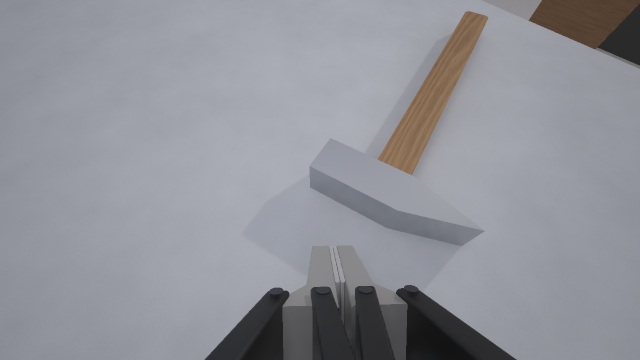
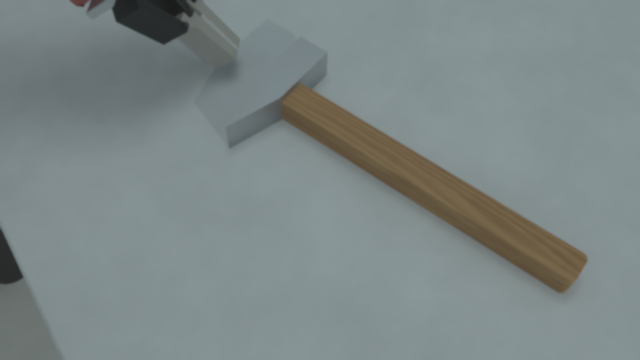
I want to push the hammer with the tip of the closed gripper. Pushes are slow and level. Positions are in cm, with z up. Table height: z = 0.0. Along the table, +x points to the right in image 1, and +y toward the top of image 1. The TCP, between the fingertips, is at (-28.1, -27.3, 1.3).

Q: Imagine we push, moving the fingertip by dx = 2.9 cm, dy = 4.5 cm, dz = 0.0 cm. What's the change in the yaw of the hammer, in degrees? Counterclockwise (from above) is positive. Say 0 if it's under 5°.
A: 0
